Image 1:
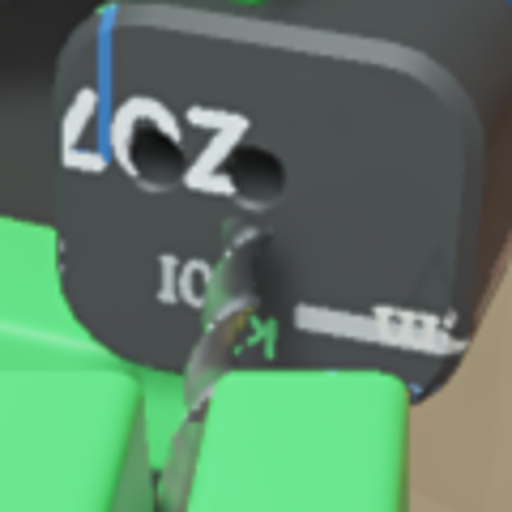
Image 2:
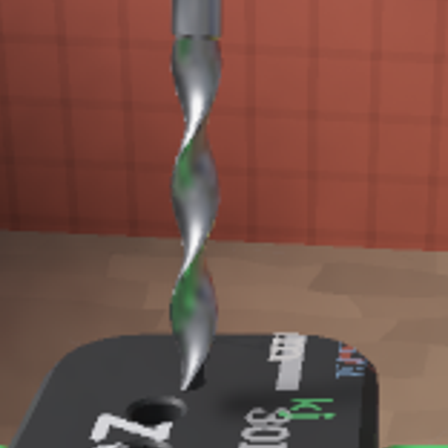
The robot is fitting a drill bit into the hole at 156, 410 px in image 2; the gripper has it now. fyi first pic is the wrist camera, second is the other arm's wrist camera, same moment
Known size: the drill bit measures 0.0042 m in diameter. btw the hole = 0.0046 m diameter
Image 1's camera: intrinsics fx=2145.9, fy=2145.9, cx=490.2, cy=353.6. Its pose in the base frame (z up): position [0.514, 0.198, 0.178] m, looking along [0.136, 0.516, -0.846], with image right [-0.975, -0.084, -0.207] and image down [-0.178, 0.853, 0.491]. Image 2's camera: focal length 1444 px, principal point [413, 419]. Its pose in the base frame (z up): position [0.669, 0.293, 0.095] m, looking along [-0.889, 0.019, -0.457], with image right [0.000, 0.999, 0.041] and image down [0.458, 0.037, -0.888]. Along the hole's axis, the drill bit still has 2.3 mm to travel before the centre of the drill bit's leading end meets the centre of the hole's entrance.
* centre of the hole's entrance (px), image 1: [254, 177]
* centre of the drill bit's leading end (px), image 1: [248, 229]
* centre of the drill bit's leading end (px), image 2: [192, 385]
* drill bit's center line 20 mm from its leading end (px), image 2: [195, 152]
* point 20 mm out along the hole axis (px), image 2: [136, 190]
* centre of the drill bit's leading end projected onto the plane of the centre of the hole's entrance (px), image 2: [194, 408]
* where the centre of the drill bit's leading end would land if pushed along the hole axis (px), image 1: [257, 217]

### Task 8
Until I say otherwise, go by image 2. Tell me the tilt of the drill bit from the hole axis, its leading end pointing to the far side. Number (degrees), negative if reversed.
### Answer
-11

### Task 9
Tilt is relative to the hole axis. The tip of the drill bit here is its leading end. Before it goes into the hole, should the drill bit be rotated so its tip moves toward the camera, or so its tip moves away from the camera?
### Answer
It should be rotated so its tip moves away from the camera.

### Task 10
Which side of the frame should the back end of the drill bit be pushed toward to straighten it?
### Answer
Left
